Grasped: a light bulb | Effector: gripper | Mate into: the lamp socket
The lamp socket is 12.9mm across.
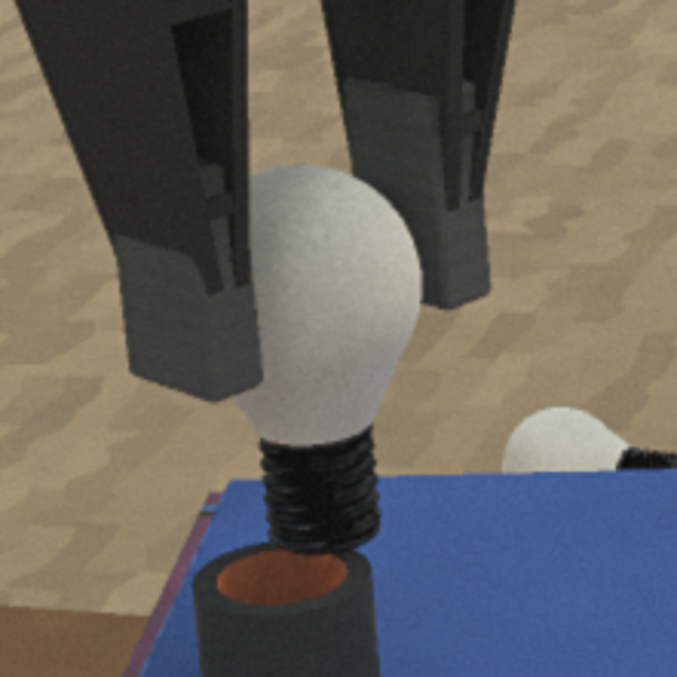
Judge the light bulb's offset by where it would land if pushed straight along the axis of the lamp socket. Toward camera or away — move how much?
8 mm toward the camera.
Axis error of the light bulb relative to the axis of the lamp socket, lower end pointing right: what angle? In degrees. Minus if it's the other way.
1
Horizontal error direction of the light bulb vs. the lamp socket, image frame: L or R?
R
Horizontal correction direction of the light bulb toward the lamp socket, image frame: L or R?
L
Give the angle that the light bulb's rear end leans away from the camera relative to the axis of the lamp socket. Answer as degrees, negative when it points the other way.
-1
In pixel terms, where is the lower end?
(325, 532)
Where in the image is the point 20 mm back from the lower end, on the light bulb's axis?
(306, 347)
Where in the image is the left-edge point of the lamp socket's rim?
(216, 582)
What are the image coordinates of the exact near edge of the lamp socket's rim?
(283, 604)
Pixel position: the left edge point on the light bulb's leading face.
(269, 539)
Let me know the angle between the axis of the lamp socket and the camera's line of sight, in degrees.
66
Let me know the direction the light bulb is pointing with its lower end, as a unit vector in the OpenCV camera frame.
[0.09, 0.97, 0.21]
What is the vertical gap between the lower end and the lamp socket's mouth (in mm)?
1
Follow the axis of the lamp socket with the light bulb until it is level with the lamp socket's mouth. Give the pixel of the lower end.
(325, 540)
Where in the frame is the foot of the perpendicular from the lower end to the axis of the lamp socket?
(281, 568)
